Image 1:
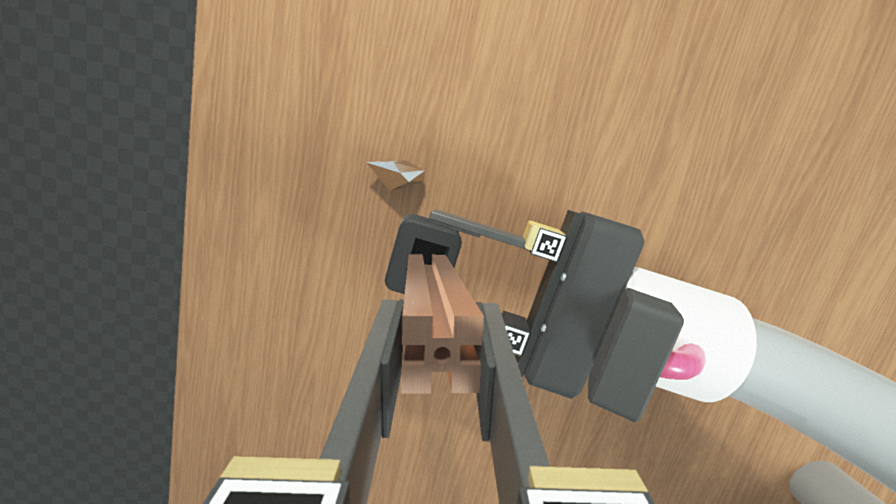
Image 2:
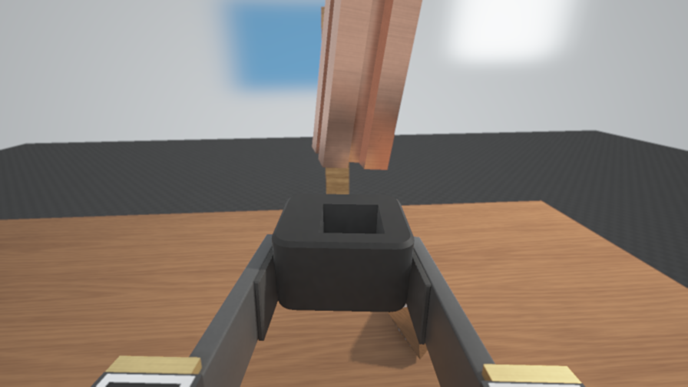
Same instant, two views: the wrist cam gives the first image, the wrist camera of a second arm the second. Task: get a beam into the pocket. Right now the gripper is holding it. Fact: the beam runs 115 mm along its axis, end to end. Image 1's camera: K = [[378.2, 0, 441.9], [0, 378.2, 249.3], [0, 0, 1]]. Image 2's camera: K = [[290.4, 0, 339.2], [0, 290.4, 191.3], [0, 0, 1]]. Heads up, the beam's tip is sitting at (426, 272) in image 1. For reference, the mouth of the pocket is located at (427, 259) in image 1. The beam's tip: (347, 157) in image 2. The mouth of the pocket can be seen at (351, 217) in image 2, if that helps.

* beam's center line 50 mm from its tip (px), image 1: (430, 294)
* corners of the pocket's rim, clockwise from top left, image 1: (415, 237), (449, 247), (439, 280), (405, 270)
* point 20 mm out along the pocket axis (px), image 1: (427, 268)
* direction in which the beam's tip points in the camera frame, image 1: [-0.07, -0.12, 0.99]
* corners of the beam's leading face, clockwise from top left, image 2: (312, 146), (366, 149), (387, 169), (322, 167)
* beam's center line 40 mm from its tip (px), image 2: (367, 15)
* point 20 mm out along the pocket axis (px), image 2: (352, 163)
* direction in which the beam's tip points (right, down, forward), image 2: [-0.13, 0.90, 0.42]
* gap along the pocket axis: 22.4 mm
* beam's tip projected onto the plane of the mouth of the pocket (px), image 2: (346, 218)
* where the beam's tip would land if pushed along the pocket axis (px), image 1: (427, 262)

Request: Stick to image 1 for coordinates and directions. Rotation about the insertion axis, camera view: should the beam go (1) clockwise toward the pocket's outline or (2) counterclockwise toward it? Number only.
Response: 1

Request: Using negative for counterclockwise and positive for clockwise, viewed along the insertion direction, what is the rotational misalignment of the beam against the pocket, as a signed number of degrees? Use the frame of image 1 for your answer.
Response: -15°

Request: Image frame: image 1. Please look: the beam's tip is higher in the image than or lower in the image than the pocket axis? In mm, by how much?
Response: lower, 1.9 mm

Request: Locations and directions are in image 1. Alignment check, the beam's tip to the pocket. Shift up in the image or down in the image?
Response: up

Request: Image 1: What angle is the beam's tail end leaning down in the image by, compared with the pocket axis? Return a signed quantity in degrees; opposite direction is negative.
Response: -6

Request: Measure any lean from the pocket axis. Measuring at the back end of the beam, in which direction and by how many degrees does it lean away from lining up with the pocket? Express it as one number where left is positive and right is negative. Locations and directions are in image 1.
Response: -3°

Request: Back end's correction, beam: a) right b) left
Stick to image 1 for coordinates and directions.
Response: b

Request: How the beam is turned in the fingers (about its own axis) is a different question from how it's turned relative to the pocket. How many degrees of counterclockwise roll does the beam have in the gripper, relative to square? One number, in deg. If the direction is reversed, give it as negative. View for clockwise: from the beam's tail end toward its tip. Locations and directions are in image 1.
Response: 0
